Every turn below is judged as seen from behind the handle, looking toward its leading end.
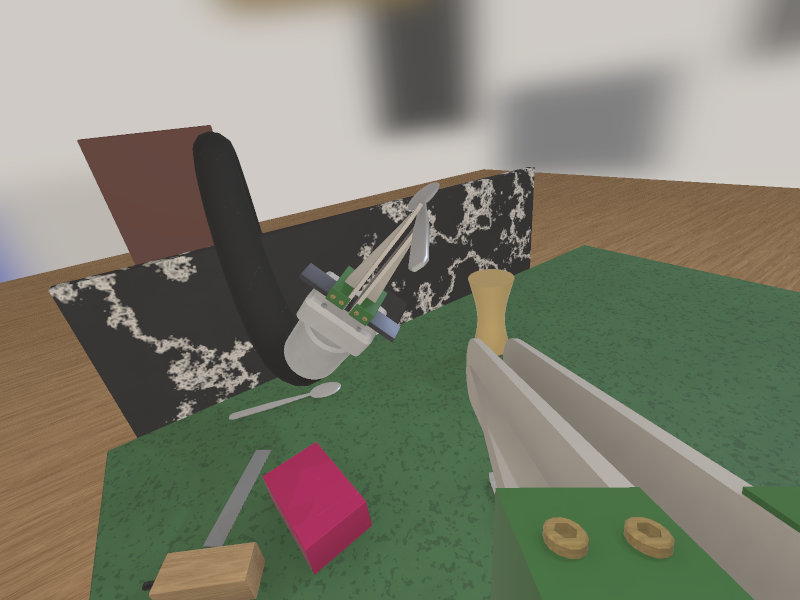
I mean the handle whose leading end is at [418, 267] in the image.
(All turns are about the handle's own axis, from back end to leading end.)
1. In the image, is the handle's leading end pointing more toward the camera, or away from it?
Toward
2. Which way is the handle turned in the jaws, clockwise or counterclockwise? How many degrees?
Counterclockwise, 18.0°
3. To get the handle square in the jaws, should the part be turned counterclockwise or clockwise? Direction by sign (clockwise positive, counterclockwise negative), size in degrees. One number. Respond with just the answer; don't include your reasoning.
18.0
